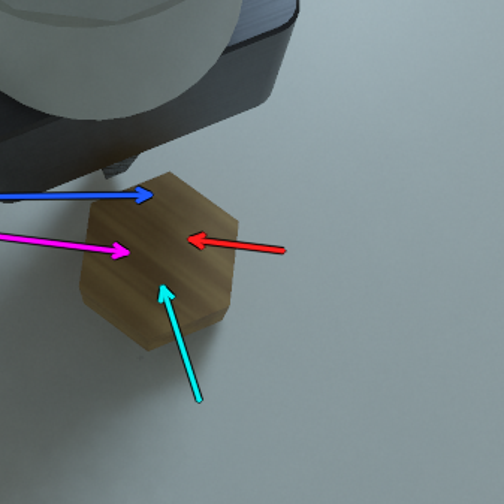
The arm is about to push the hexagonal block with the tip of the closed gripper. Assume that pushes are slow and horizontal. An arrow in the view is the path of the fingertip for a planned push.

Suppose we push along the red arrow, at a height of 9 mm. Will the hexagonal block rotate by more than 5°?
Yes
